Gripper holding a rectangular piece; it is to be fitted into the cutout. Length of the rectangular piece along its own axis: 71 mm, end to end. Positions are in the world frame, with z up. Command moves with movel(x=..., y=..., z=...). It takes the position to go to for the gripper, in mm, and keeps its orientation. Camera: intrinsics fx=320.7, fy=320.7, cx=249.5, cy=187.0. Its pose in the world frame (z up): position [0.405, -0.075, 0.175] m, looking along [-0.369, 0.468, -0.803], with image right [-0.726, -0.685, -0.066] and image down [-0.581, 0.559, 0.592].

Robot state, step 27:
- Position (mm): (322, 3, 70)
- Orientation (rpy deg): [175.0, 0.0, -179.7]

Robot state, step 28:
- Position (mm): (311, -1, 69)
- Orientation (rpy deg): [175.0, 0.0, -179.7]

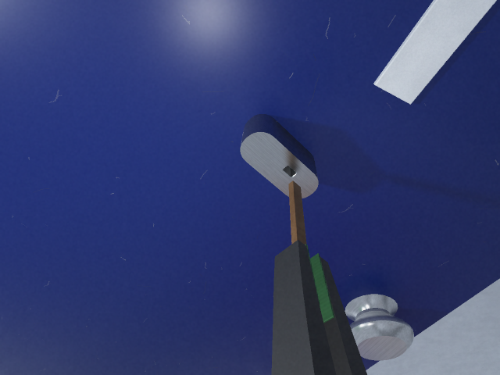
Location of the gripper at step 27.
(322, 3, 70)
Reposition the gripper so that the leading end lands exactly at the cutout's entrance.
movel(x=316, y=-1, z=59)
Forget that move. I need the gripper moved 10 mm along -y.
movel(x=311, y=-11, z=69)
